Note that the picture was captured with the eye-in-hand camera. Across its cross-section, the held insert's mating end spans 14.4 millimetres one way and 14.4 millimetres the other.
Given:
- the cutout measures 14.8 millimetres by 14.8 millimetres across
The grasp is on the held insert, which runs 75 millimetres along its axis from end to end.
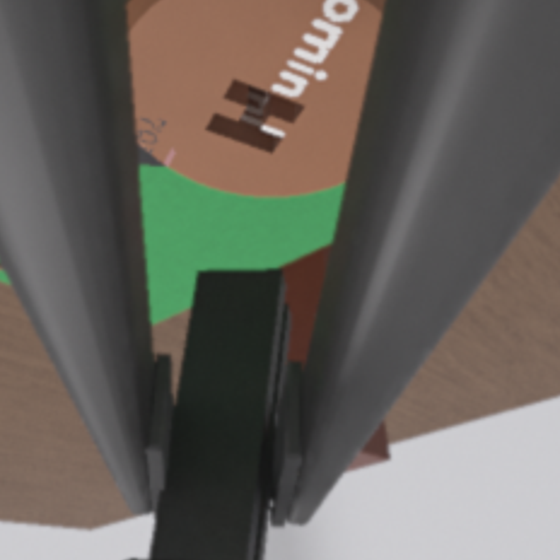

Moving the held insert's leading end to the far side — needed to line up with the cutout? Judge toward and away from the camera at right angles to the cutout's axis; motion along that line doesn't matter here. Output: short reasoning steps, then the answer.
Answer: Tip at [245, 295], cutout at [253, 118]
Gap along the axis ≈ 41.8 mm
Pushed straight in, it lands at [267, 101]
Its miss has a component of 17.7 px to the near side
Scale that way ≈ 3.86 px/mm
Offset = 17.7 / 3.86 = 4.6 mm
Final answer: Yes
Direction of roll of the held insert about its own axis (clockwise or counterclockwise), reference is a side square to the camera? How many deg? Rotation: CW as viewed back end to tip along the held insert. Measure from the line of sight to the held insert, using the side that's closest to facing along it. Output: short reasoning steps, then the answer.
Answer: Across its tip, its midline runs from [205, 296] to [287, 295]
Square to the camera, that would run from [204, 290] to [287, 301]
So it's rolled about 13° counterclockwise
Final answer: Counterclockwise, 13°
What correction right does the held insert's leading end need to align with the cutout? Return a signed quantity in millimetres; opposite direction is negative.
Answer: -2.1
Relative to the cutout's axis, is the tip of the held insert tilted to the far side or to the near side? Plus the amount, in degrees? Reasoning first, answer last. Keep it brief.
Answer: If it were straight, the held insert would be seen about 59° from end-on
It's seen about 54° from end-on
Its back end leans 59 - 54 = 5° to the near side, so its tip points to the far side
Final answer: Far side, 5°
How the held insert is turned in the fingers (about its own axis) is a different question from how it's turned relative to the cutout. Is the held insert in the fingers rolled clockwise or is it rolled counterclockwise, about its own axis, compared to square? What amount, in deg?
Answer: Counterclockwise, 12°
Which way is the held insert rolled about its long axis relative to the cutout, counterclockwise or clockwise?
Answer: Counterclockwise
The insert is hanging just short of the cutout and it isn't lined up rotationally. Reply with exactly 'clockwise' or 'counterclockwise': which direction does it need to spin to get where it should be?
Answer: clockwise
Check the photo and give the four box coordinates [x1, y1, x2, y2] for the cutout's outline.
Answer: [207, 78, 302, 153]
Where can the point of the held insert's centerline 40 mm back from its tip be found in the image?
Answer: [215, 508]
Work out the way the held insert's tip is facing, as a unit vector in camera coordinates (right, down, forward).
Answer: [0.15, -0.91, 0.40]
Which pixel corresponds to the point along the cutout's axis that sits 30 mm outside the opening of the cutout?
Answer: [238, 251]
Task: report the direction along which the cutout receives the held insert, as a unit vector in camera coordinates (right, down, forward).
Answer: [0.12, -0.94, 0.31]
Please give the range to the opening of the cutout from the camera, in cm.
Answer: 18.1 cm
